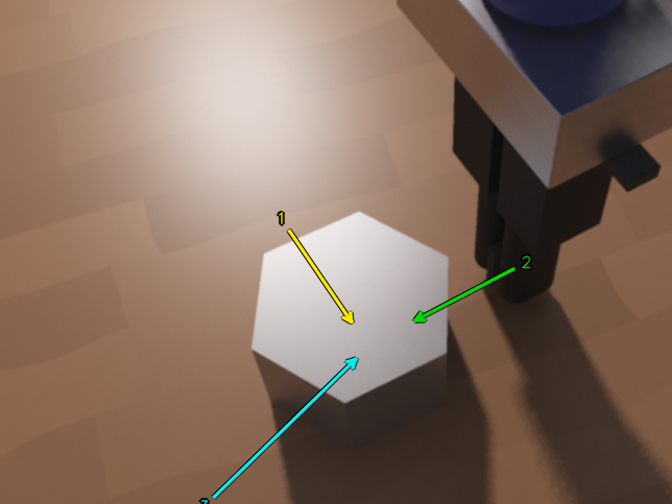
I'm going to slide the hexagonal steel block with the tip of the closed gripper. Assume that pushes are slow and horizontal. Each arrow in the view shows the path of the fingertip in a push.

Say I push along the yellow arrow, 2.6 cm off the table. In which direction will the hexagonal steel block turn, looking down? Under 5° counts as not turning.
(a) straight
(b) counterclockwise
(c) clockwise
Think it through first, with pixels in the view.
The push goes from (289, 230) to (351, 322).
In the view, it goes mostly down.
The center of mass is at (356, 330). Projected to the push's height, it's at (355, 326).
The push's line passes through the center of mass.
Pushing down, through the center of mass, slides it with almost no turn.
Answer: a
